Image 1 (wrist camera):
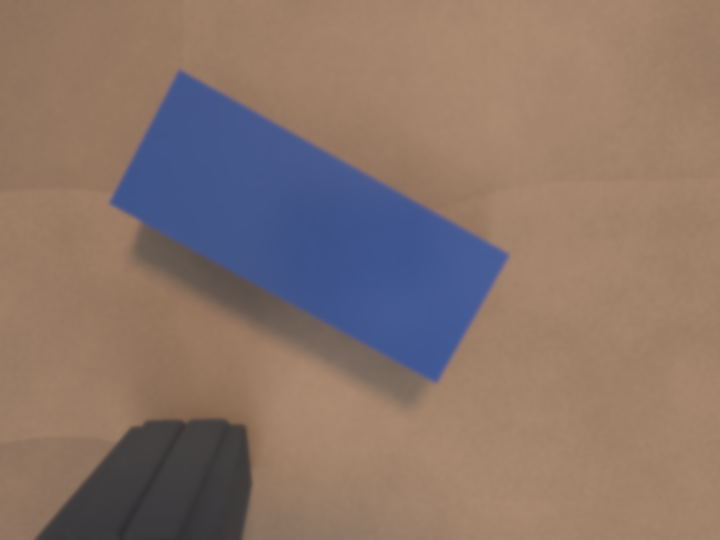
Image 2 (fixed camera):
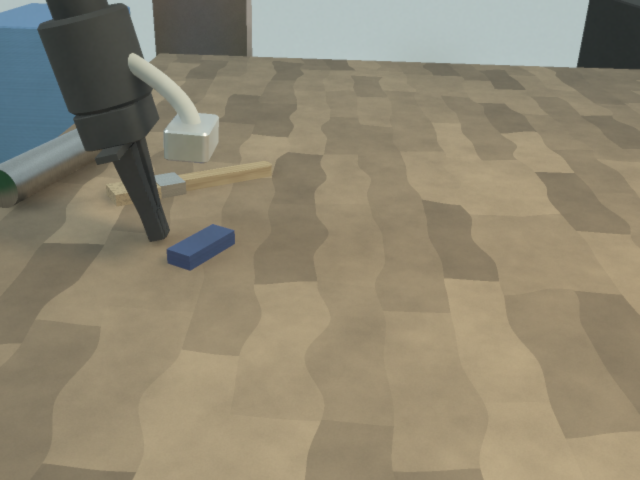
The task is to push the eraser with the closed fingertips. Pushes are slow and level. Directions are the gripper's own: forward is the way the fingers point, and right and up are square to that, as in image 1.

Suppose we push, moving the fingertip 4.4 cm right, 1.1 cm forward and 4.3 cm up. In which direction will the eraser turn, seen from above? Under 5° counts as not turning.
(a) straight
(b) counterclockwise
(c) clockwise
b
